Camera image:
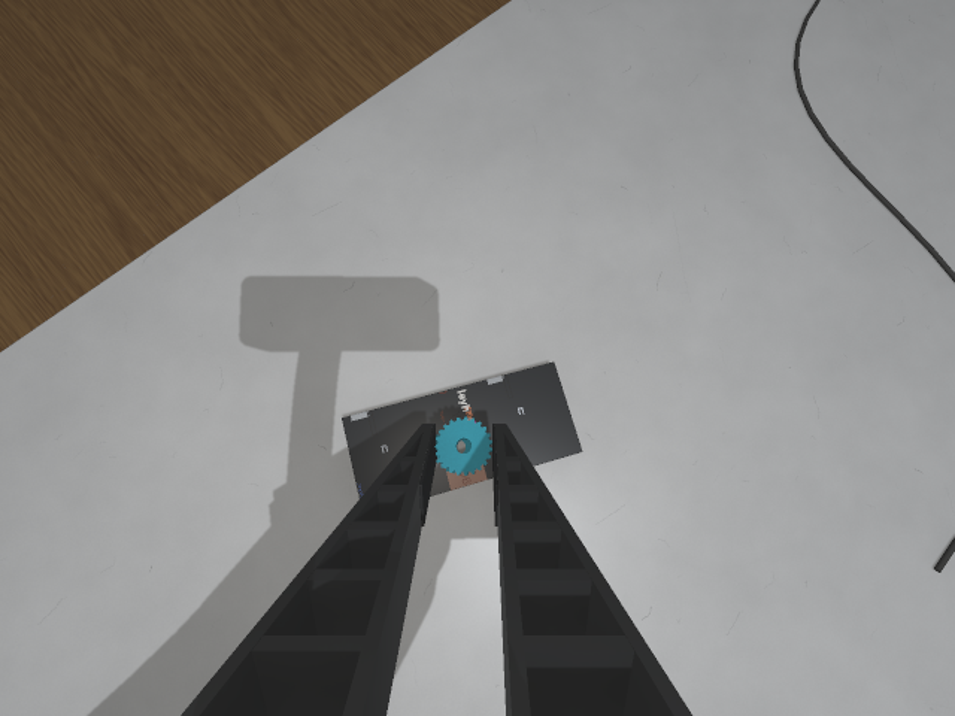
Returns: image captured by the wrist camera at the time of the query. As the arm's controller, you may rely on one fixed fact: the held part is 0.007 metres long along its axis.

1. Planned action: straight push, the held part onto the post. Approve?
No. Swing the held part's top 4° right and 2° down in the image, pivoting on its lower end. Move the held part 2 mm left. Then slide it straight on.
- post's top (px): (458, 447)
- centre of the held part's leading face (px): (464, 447)
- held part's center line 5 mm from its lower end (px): (464, 446)
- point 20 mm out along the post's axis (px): (459, 445)
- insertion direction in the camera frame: [-0.07, 0.20, 0.98]
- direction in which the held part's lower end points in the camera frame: [0.00, 0.24, 0.97]
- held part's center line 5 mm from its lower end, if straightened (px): (464, 446)
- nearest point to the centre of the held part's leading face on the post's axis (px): (458, 447)
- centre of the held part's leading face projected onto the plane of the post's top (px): (464, 447)
